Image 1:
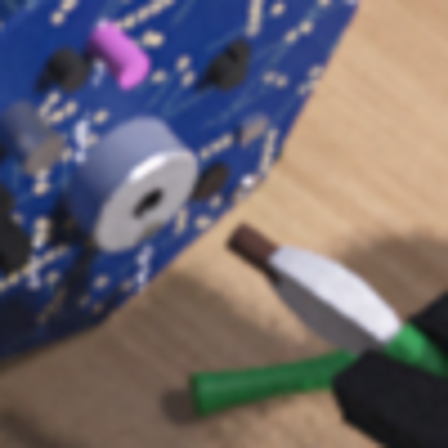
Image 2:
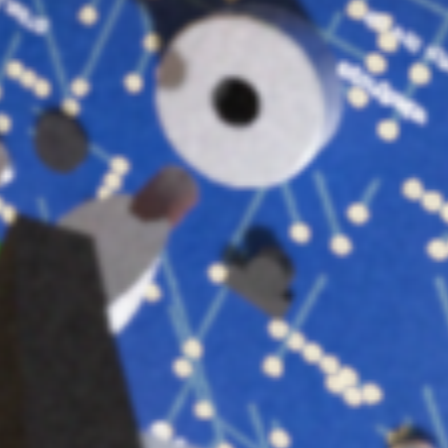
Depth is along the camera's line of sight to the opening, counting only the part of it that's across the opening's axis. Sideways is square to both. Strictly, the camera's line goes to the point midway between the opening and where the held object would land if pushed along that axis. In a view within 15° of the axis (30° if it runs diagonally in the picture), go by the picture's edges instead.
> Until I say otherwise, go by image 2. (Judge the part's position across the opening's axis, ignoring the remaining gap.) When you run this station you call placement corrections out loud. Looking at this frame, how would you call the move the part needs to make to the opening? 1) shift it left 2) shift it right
2

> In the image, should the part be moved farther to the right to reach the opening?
Yes

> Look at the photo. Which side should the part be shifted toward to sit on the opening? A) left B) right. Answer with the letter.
B

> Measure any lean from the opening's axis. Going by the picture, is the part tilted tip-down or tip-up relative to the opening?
tip-up

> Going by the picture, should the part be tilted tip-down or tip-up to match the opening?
tip-down

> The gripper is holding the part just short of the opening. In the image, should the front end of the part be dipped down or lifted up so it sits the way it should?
down

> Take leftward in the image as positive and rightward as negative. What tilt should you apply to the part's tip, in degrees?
6°

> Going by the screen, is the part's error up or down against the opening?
The error is down on the screen.
